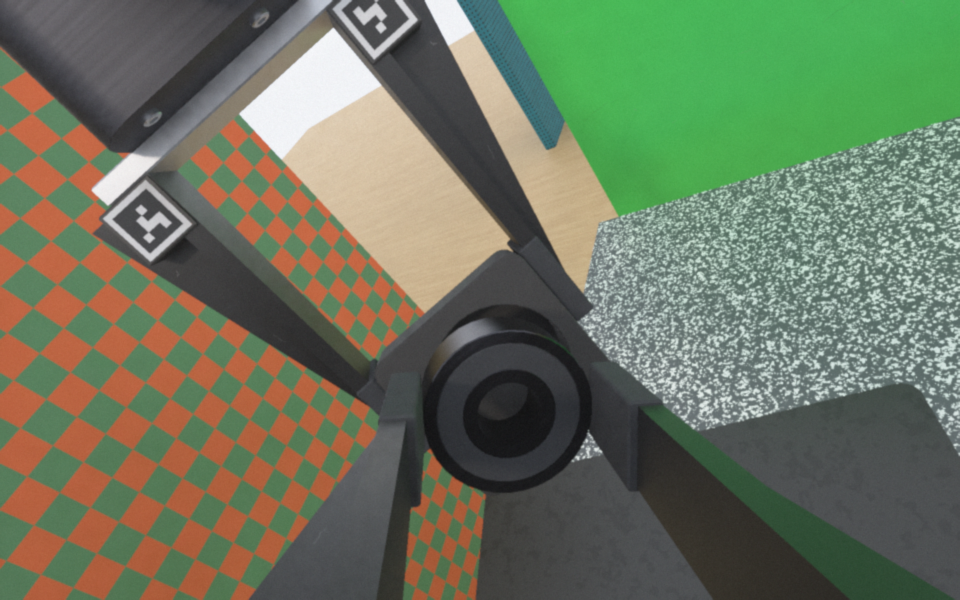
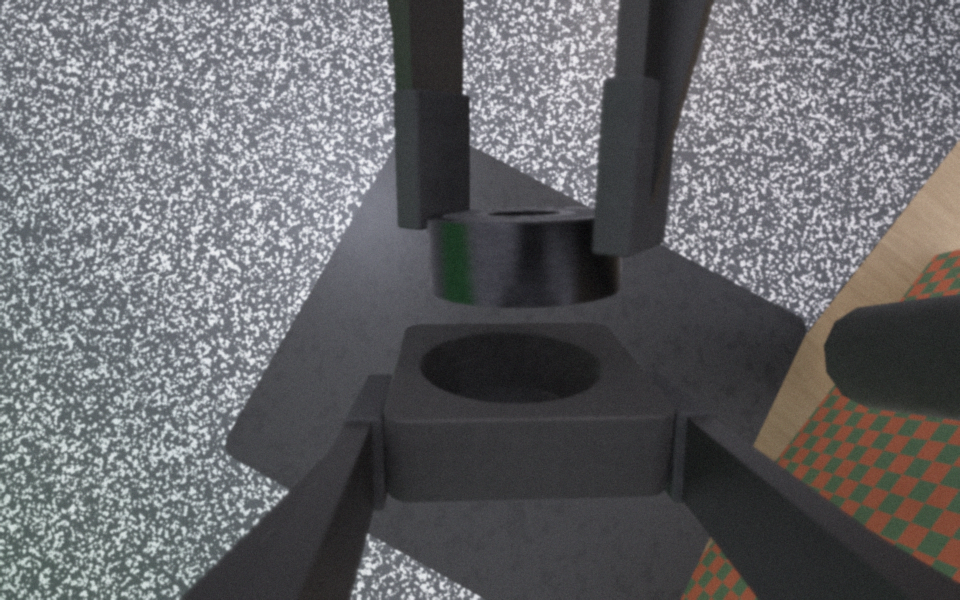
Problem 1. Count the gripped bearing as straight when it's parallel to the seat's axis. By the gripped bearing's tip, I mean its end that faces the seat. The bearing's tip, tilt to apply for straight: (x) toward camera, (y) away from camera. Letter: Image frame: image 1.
y
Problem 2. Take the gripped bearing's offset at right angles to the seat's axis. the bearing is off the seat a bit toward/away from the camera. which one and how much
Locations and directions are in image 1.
toward, 1.9 mm
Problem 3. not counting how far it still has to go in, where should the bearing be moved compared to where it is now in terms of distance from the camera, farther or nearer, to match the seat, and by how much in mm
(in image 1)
farther, 1.9 mm
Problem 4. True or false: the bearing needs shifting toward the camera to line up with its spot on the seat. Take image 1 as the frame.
False
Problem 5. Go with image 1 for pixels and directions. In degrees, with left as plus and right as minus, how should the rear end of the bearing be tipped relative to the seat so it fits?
+3°
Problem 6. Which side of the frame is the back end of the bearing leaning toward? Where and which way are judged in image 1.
Right
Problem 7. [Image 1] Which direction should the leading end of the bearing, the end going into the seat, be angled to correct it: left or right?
right
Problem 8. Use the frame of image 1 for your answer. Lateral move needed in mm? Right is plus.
3.3 mm
